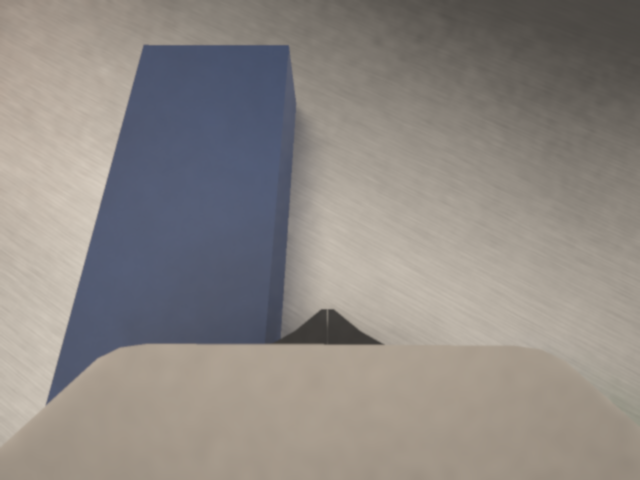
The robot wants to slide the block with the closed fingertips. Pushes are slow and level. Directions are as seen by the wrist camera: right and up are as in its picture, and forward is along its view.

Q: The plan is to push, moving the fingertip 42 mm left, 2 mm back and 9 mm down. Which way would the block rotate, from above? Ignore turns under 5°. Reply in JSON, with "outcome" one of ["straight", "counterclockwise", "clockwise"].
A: {"outcome": "clockwise"}
